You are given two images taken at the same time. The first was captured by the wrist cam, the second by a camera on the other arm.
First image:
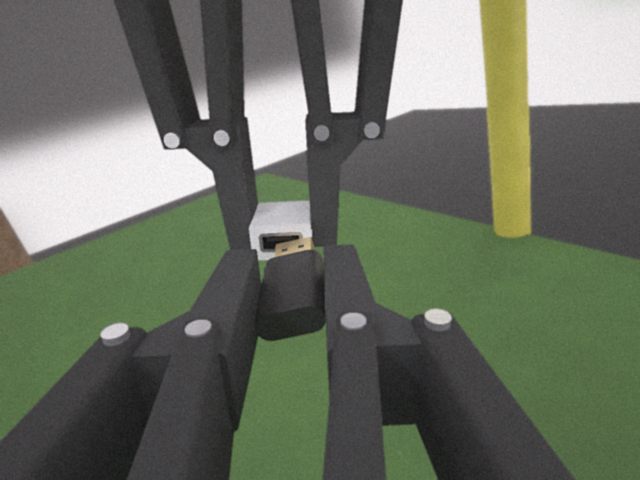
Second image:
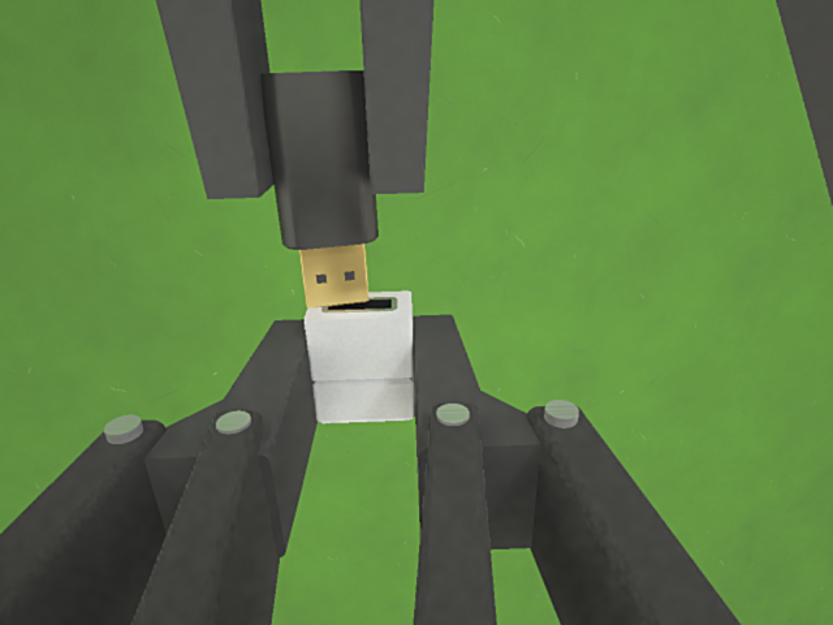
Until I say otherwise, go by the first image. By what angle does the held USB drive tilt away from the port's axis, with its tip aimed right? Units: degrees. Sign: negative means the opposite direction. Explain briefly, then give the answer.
Tip at (295, 246)
30 mm back along its center line: (291, 298)
If it were straight, that would be at (289, 294)
The difference has a component of 2.4 px right
At about 3.79 px/mm, that's 2.4 / 3.79 = 0.6 mm
Its tail end leans asin(0.6 / 30) = 1° that way, so its tip points left
Final answer: -1
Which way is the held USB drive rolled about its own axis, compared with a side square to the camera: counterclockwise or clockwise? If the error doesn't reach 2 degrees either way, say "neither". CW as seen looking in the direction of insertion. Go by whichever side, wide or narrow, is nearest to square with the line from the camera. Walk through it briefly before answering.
Across its tip, its midline runs from (277, 250) to (312, 242)
Square to the camera, that would run from (277, 244) to (313, 247)
So it's rolled about 19° counterclockwise
Final answer: counterclockwise
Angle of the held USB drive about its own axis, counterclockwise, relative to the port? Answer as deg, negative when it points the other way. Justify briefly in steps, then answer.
Across its tip, its midline runs from (277, 250) to (312, 242)
Matched to the port, that would run from (277, 247) to (313, 245)
So it's rolled about 11° counterclockwise
Final answer: 11
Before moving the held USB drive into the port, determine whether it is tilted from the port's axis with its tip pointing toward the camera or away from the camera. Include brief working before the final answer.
Tip at (295, 246)
30 mm back along its center line: (291, 298)
If it were straight, that would be at (289, 294)
The difference has a component of 3.0 px away from the camera
At about 3.23 px/mm, that's 3.0 / 3.23 = 0.9 mm
Its tail end leans asin(0.9 / 30) = 2° that way, so its tip points toward the camera
Final answer: toward
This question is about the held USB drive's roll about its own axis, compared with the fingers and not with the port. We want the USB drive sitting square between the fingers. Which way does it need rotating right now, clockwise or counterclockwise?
It needs rotating clockwise, by 11°.
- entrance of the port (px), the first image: (281, 242)
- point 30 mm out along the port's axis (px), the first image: (272, 290)
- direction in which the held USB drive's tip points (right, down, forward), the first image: [-0.02, -0.44, 0.90]
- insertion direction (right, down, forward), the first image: [-0.01, -0.41, 0.91]
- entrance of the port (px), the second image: (360, 304)
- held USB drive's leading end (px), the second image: (337, 301)
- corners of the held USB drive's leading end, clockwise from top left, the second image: (306, 300), (366, 294), (369, 301), (306, 309)
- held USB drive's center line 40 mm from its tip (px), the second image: (314, 78)
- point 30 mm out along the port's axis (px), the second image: (348, 144)
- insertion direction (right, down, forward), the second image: [0.02, 0.91, 0.42]
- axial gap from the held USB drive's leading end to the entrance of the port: 0.3 mm
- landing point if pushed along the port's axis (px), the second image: (337, 302)
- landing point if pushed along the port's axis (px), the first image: (295, 245)
